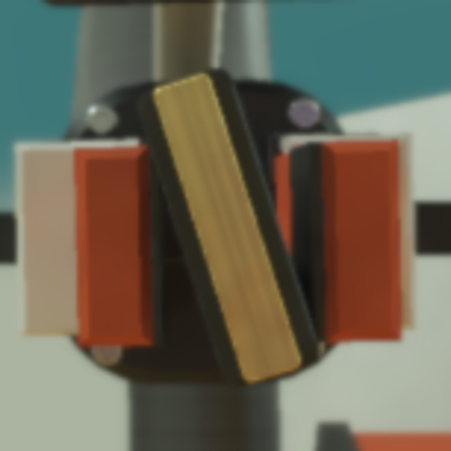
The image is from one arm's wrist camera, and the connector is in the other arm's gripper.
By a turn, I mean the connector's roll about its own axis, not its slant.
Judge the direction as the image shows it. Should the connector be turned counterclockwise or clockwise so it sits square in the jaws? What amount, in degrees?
clockwise, 16 degrees
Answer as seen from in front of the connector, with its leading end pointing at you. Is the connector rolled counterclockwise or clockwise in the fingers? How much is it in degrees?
counterclockwise, 16 degrees
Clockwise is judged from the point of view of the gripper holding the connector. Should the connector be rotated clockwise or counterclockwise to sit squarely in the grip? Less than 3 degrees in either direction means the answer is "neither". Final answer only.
counterclockwise
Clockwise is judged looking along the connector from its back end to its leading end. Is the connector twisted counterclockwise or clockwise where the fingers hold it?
clockwise
